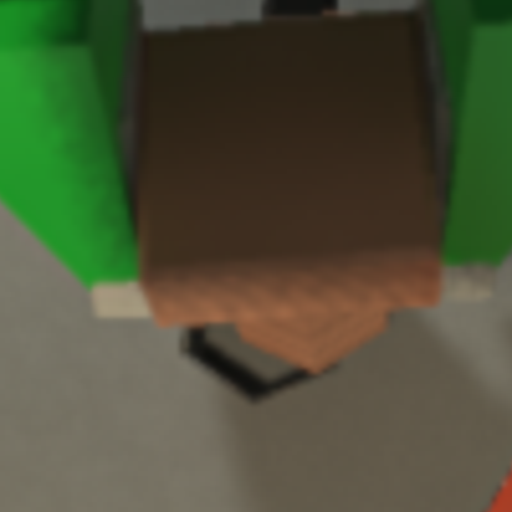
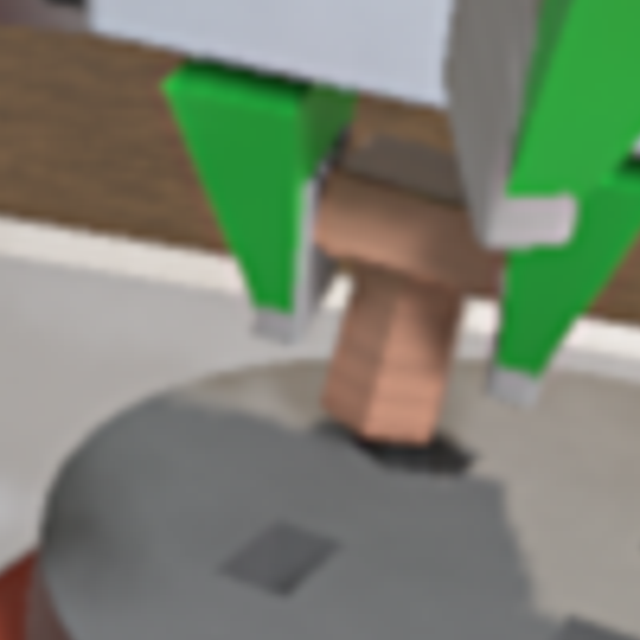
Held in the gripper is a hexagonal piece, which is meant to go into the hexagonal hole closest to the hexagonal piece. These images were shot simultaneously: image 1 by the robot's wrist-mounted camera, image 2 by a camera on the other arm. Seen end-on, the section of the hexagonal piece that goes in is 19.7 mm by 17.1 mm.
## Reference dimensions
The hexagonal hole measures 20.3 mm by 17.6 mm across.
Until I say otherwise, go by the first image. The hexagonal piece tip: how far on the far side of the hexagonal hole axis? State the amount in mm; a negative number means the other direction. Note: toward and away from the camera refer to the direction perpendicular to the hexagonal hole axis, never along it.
0.5
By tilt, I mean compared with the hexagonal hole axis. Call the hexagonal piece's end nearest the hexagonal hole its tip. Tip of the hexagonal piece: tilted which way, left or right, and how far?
3.6° to the right
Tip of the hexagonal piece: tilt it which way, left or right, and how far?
3.6° to the left
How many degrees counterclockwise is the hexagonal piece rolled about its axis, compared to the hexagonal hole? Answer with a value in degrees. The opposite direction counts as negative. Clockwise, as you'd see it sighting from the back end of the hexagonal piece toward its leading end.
8.3
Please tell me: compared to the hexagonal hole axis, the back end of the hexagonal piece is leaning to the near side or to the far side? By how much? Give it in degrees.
far side, 0.6 degrees
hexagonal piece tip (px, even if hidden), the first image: (312, 298)
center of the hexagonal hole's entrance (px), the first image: (263, 317)
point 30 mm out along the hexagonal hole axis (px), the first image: (250, 208)
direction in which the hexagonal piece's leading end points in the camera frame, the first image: [0.04, 0.39, 0.92]
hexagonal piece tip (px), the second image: (379, 415)
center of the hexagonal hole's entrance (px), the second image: (413, 447)
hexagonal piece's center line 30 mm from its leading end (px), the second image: (426, 234)
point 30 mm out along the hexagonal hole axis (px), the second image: (450, 263)
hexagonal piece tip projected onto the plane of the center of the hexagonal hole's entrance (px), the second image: (374, 438)
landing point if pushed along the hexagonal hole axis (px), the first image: (312, 310)
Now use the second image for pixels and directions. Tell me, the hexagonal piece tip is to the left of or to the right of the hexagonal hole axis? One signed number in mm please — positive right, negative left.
-6.1
